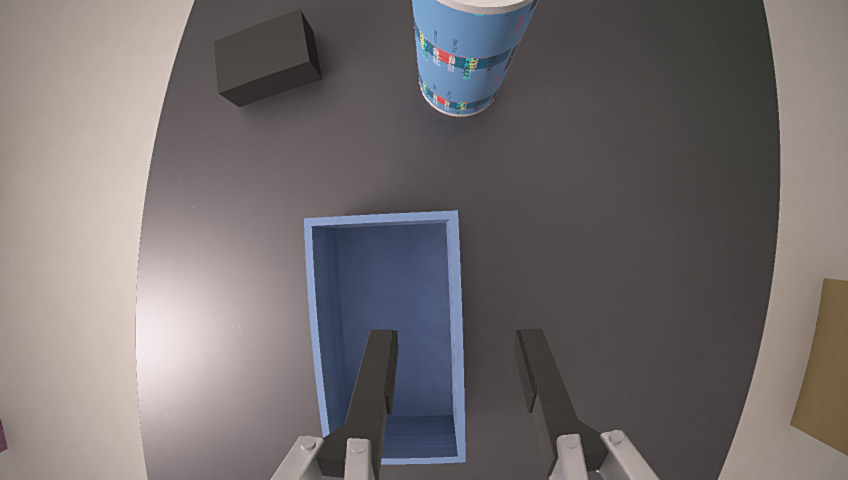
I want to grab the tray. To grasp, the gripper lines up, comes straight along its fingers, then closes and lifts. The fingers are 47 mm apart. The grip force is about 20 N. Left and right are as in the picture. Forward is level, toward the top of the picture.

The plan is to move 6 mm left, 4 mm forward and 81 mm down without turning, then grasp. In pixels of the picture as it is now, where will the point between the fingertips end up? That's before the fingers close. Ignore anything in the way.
(439, 299)

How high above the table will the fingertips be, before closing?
17 mm

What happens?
It's held firmly, and lifts cleanly.
